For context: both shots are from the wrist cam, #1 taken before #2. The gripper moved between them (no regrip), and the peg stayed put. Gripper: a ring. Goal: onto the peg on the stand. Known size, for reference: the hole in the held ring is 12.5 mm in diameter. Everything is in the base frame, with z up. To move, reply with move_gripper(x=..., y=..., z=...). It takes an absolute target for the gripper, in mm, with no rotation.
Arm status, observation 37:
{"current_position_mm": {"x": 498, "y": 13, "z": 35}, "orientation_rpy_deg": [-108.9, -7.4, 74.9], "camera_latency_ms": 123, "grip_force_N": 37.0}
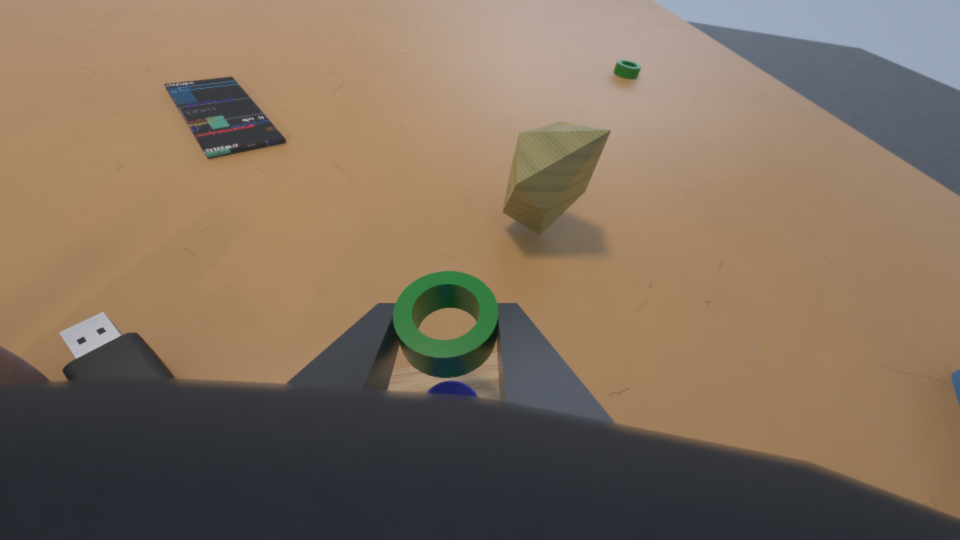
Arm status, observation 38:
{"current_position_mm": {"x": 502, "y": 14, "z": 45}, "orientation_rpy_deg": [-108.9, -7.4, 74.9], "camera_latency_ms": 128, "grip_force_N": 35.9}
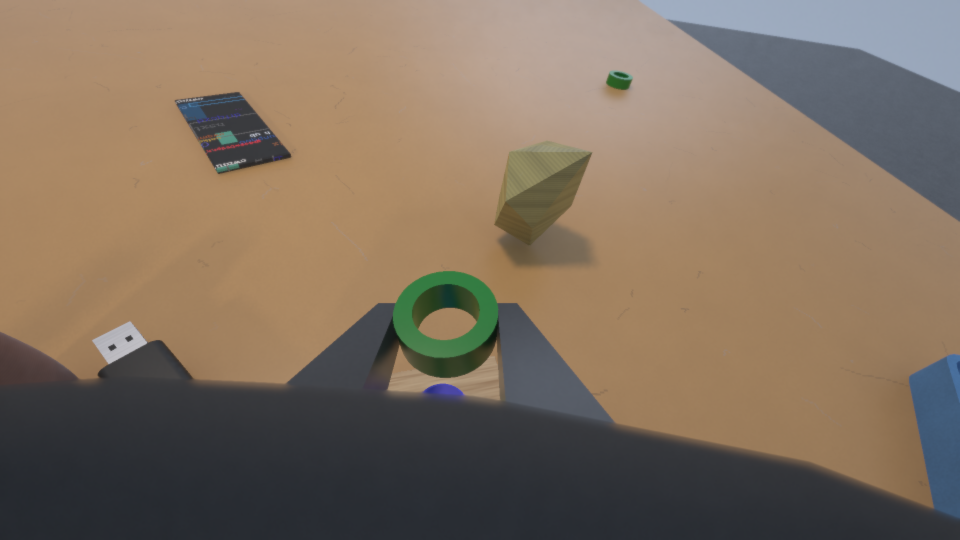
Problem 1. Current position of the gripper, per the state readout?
{"x": 502, "y": 14, "z": 45}

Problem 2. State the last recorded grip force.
35.9 N

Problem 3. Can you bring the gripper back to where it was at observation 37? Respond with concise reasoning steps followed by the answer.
Now at {"x": 502, "y": 14, "z": 45}
Move by {"x": -4, "y": -1, "z": -10}
x: 502 - 4 = 498
y: 14 - 1 = 13
z: 45 - 10 = 35
=> move_gripper(x=498, y=13, z=35)
